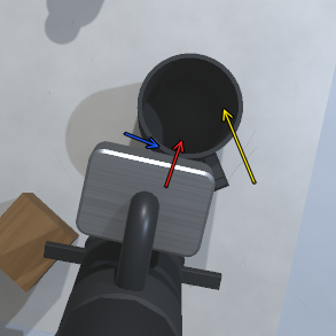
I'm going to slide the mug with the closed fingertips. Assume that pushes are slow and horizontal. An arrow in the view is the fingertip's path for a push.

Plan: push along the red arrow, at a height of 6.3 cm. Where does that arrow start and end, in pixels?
From (166, 186) to (181, 141)

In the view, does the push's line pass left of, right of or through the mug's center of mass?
Through it

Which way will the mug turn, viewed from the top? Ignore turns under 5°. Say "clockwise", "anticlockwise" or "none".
none
